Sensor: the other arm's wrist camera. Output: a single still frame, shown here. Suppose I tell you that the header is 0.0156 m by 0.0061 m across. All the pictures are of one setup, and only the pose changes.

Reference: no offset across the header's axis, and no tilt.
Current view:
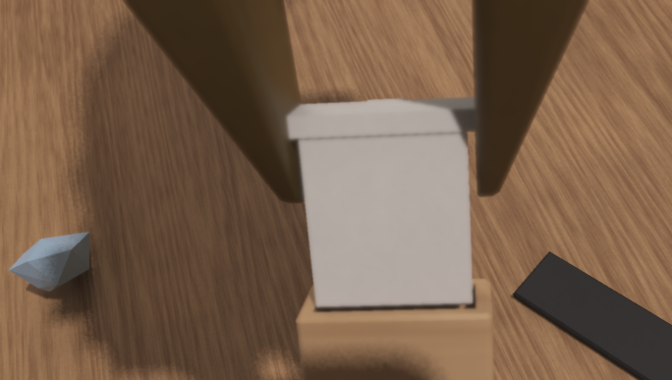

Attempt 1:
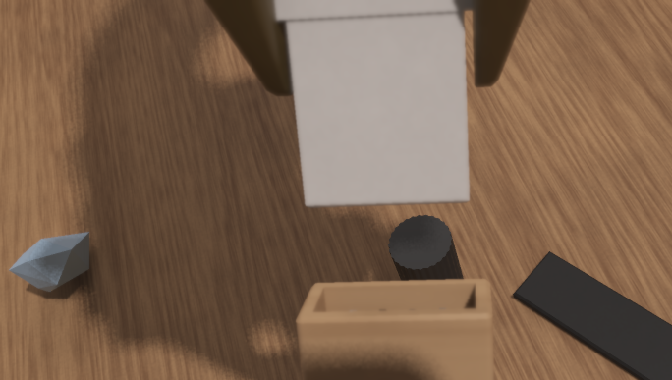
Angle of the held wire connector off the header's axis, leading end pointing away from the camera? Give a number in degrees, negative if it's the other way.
0
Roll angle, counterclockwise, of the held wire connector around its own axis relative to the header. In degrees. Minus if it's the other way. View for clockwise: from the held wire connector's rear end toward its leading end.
0

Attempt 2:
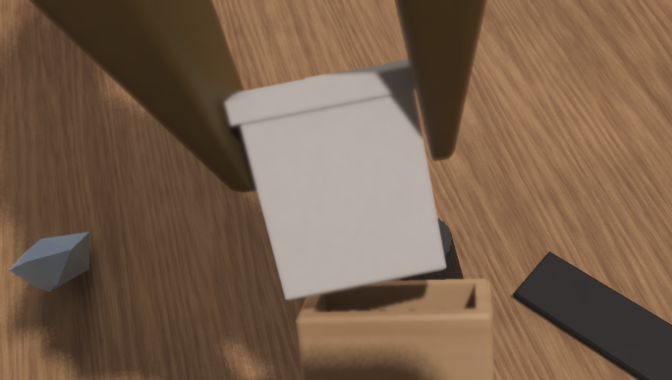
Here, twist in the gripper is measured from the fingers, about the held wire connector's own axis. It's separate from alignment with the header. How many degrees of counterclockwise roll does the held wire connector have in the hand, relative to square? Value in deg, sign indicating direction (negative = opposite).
8
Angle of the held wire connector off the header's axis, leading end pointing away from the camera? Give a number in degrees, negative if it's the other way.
-1
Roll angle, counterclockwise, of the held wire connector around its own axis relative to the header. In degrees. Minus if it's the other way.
8

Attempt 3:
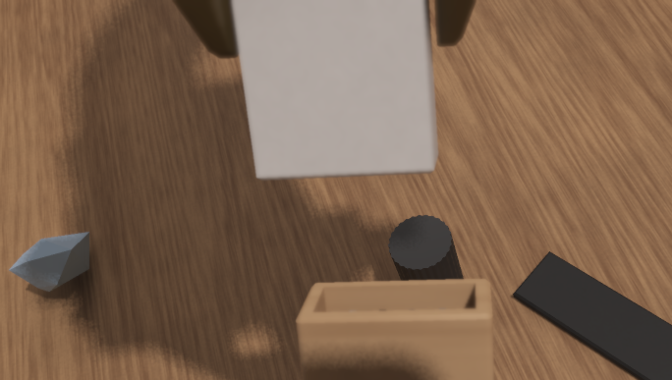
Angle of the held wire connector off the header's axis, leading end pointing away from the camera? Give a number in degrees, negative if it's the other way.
0
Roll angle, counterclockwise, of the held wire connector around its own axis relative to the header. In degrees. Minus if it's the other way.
-2

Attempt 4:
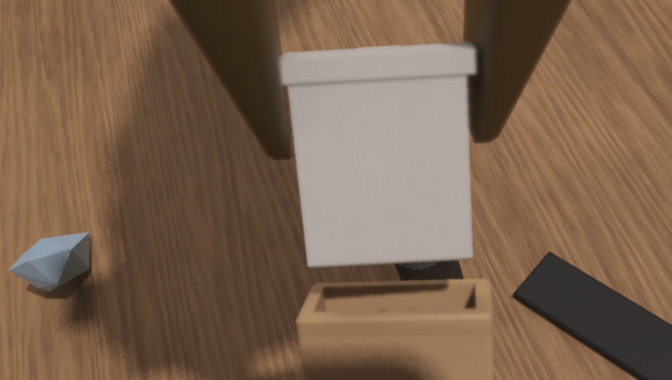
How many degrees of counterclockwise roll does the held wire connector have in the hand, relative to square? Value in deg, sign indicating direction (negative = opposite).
-8
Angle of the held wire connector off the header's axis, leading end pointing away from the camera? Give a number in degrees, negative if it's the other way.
0
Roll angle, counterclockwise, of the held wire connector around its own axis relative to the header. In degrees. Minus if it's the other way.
3

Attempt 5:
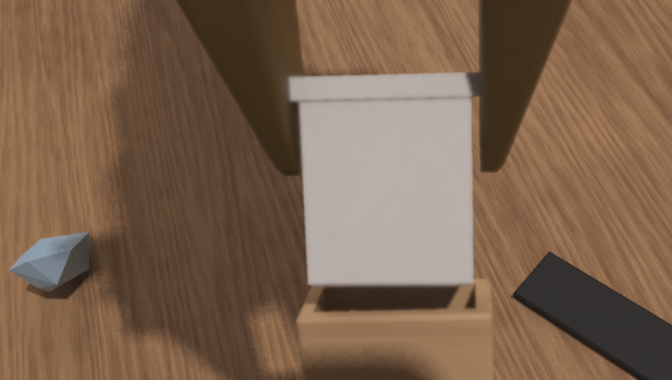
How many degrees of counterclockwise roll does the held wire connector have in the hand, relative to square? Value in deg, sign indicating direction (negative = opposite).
-1
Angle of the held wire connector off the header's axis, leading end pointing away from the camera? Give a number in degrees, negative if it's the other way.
-9
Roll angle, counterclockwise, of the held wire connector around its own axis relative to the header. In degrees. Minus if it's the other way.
-1

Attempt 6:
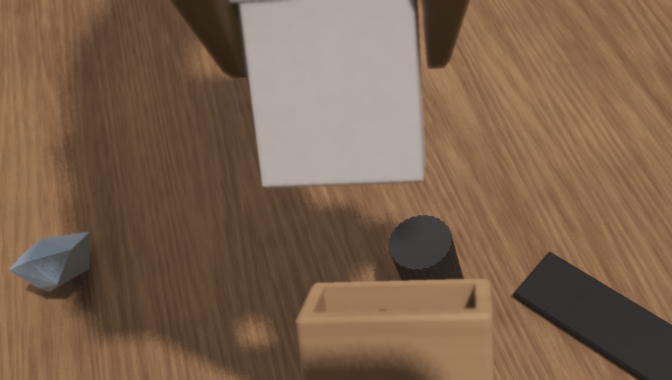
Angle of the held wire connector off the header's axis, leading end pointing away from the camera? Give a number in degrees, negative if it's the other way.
0
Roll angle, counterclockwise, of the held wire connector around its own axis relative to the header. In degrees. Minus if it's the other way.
0

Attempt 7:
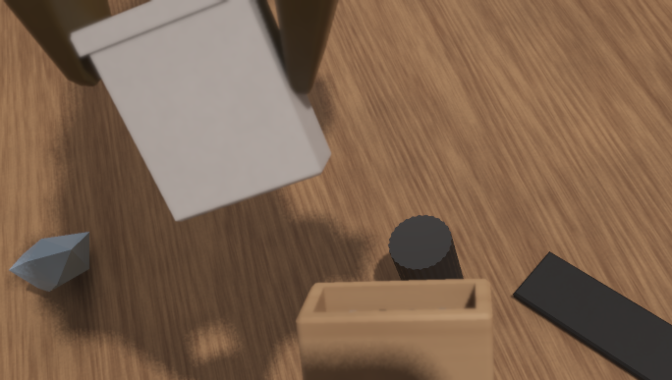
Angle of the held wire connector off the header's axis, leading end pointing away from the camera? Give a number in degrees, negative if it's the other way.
0
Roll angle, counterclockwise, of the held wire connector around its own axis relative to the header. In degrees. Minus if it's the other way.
-1
